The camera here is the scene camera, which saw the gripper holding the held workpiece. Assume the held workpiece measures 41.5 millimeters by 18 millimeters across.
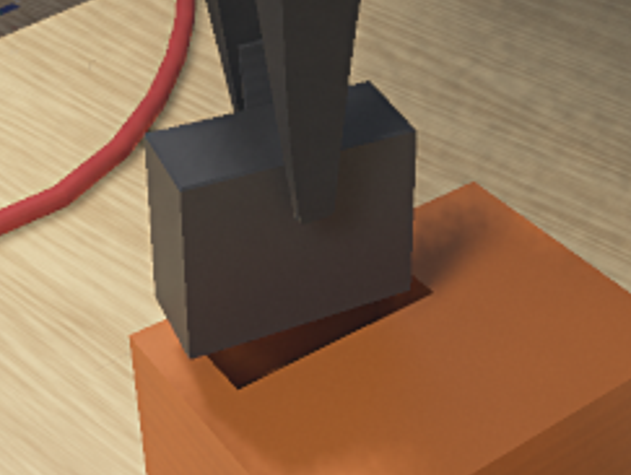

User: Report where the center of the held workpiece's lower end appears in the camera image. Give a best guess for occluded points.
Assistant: (284,295)
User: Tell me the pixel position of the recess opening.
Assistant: (312,312)
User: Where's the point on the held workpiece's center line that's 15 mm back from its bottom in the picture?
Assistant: (283,227)
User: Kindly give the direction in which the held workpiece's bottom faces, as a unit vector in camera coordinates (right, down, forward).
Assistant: [-0.05, 0.89, 0.46]
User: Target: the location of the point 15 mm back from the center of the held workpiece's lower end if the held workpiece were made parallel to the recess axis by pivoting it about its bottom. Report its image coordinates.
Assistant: (280,226)
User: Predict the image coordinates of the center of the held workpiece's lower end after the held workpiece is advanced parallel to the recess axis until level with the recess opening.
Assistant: (285,327)
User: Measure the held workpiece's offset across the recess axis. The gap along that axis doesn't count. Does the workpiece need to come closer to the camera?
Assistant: No.
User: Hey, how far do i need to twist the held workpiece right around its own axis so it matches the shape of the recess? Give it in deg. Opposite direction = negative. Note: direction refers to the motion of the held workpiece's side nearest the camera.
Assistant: 9
